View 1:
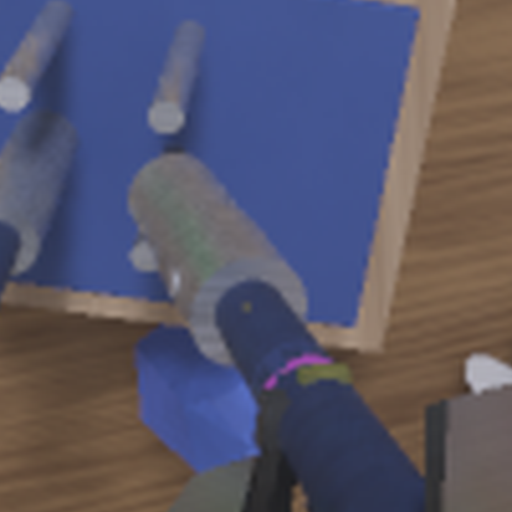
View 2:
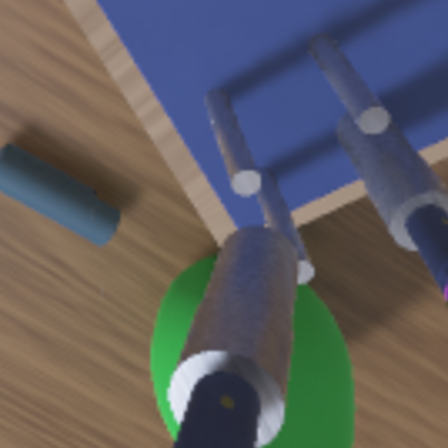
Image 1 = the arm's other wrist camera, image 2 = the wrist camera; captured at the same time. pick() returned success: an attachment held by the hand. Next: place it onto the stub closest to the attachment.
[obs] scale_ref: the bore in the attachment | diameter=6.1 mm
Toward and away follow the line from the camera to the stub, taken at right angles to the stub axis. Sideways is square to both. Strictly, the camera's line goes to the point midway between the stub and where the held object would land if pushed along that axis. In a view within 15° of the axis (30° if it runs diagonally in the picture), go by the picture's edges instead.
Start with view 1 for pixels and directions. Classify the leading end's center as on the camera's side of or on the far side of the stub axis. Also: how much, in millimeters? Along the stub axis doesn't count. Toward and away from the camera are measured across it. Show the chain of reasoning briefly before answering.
View 1: leading end at [173, 195], stub at [166, 117]
View 2: leading end at [258, 261], stub at [246, 183]
Let g be the gap along the axis, d the offset away from view 1's camera, and s the offset to the right in view 1
s ≈ 4.0 mm
In view 1 it looks 10.3 mm out along the axis: 0.41 g + 0.91 d - 0.02 s = 10.3
In view 2 it looks 12.4 mm out along the axis: 0.53 g - 0.04 d - 0.85 s = 12.4
Solving: g = 29.7 mm, d = -2.0 mm
So: 2.0 mm to the camera's side
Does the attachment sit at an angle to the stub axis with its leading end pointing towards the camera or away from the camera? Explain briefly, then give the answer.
Leading end at [173, 195]
50 mm back along its center line: [271, 347]
If it were straight, that would be at [120, 409]
The difference has a component of 77.7 px towards the camera
At about 7.96 px/mm, that's 77.7 / 7.96 = 9.8 mm
Its back end leans asin(9.8 / 50) = 11° that way, so its leading end points away from the camera
So: away
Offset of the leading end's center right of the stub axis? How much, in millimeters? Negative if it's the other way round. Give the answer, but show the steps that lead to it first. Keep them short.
Leading end at [173, 195], stub at [166, 117]
Gap along the axis ≈ 29.7 mm
Pushed straight on, it lands at [193, 112]
Its miss has a component of 25.3 px right
Scale that way ≈ 6.31 px/mm
Offset = 25.3 / 6.31 = 4.0 mm
So: 4.0
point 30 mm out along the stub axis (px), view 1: [141, 202]
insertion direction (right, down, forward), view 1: [-0.06, -0.39, 0.92]
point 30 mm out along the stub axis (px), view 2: [280, 276]
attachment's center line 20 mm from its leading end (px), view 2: [245, 319]
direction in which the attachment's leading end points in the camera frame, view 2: [0.33, -0.27, 0.91]
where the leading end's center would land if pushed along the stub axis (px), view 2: [228, 170]
